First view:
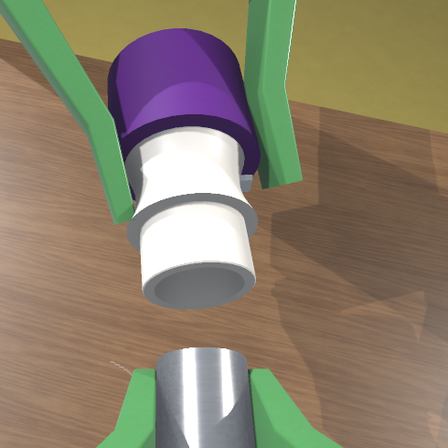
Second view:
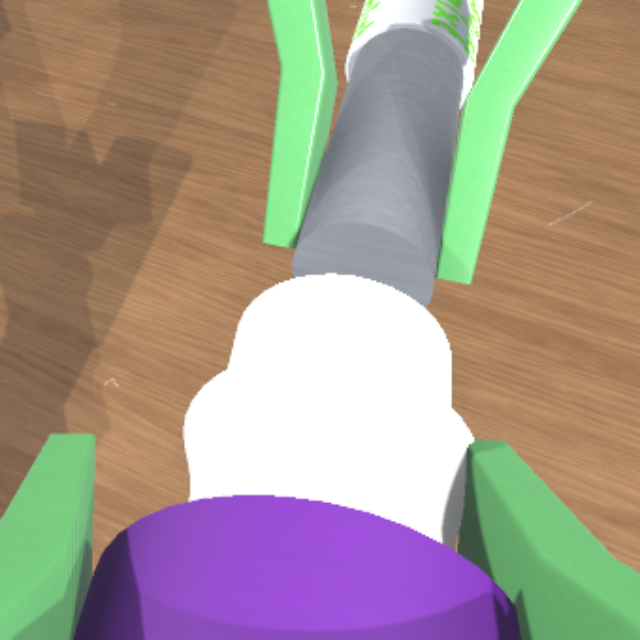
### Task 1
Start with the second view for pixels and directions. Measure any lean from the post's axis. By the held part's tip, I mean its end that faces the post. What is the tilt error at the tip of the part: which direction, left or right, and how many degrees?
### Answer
Left, 4°
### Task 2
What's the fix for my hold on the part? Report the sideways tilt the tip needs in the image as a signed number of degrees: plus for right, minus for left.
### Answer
4°
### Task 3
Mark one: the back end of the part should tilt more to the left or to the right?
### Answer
left
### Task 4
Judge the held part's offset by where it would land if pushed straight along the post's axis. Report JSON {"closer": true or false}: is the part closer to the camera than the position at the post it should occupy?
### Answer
{"closer": true}
